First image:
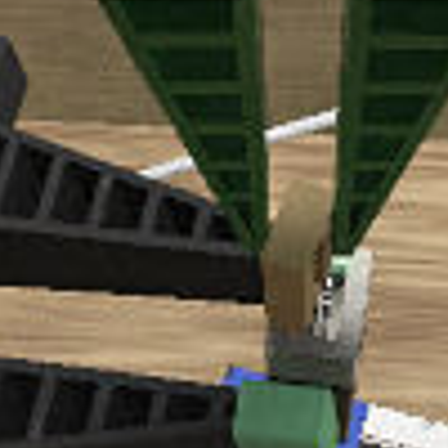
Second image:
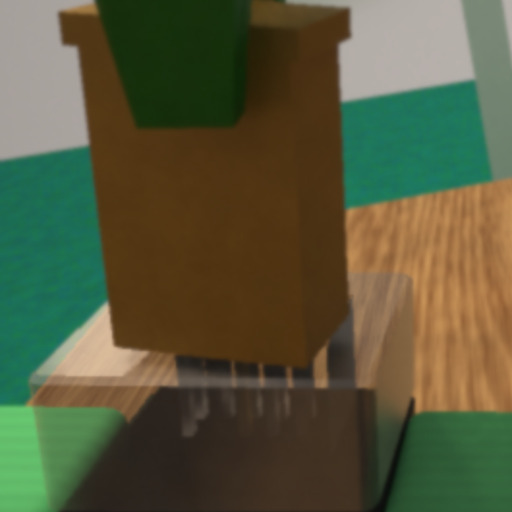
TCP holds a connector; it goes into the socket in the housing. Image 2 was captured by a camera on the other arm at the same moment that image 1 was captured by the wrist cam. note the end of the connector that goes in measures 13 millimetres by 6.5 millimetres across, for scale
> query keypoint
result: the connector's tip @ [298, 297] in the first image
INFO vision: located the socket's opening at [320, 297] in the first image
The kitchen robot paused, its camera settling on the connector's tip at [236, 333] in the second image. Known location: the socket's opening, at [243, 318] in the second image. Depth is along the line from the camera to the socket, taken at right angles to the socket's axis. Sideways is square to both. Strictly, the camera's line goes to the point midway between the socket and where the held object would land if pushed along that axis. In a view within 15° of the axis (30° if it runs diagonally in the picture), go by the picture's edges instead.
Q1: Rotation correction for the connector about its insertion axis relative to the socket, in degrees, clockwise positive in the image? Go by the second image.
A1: -9
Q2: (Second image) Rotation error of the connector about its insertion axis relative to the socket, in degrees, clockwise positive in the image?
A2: +9
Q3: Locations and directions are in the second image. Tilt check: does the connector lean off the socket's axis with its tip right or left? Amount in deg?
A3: 0 deg
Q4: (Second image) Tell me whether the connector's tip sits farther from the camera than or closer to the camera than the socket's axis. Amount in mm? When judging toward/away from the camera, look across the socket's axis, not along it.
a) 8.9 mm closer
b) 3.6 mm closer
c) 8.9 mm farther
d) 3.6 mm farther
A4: b
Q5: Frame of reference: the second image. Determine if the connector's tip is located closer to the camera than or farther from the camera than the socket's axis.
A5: Closer
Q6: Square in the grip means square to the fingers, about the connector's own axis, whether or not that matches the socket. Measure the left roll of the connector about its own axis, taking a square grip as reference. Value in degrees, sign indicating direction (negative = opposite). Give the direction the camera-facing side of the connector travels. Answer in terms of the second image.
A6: 18
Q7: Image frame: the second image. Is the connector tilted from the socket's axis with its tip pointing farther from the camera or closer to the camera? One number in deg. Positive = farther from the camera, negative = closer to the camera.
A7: 0
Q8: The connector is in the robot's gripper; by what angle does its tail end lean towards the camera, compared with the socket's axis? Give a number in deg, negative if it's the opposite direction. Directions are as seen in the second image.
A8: 0
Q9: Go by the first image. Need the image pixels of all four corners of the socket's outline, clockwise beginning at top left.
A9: [305, 258], [347, 265], [335, 338], [291, 331]
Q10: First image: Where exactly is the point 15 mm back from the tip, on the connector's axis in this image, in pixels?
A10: [298, 250]
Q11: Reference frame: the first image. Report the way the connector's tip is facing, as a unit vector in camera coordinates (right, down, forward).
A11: [0.01, 0.41, 0.91]
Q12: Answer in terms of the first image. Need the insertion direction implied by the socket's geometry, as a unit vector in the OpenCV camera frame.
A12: [0.01, 0.41, 0.91]
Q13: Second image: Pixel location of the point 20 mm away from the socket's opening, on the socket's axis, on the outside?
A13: [222, 44]
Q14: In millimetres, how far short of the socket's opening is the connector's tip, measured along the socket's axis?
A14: 0.9 mm
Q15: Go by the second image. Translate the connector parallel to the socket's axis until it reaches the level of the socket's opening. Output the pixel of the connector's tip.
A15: [237, 345]
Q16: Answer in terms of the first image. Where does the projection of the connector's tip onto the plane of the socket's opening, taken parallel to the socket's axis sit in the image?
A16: [298, 299]
